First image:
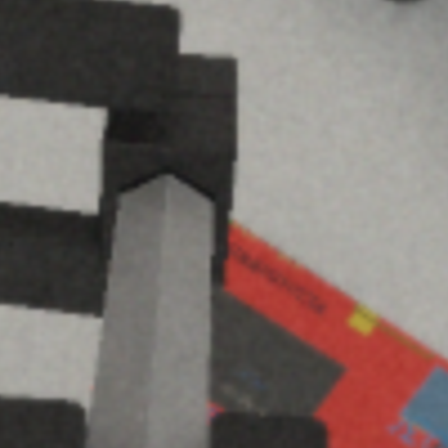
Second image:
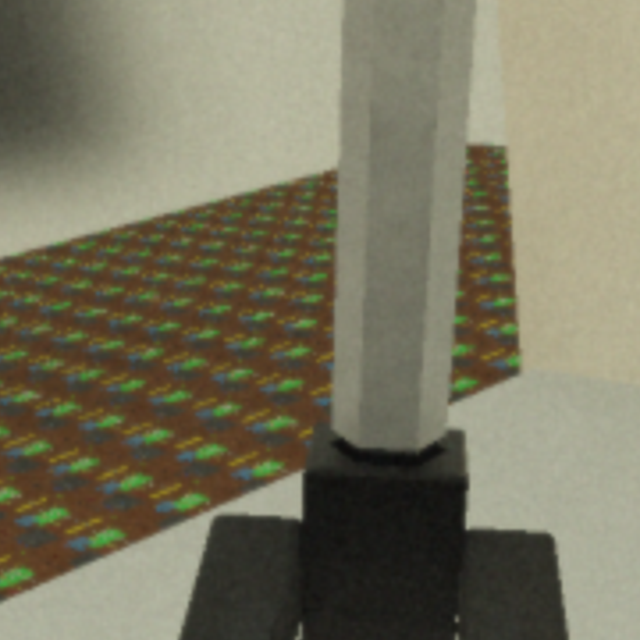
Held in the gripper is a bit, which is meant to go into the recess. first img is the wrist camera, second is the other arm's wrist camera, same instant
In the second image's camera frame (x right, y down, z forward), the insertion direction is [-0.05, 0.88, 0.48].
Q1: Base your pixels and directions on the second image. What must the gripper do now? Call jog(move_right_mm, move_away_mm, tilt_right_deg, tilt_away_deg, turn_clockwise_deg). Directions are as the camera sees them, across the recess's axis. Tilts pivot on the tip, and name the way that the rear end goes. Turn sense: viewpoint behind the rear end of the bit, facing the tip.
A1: jog(0.0, 0.0, 0, 0, 0)
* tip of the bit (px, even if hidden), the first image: (165, 221)
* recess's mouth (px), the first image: (164, 217)
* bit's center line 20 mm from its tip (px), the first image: (156, 324)
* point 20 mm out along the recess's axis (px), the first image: (155, 321)
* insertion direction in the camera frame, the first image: [0.03, -0.58, 0.81]
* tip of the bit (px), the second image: (388, 438)
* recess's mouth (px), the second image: (388, 447)
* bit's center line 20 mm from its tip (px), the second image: (400, 191)
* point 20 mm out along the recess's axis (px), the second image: (401, 201)
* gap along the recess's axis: 0.8 mm
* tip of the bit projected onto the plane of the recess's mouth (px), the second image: (388, 447)
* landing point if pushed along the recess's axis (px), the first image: (165, 217)
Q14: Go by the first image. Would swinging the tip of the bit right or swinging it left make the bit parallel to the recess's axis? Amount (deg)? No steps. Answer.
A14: 0°
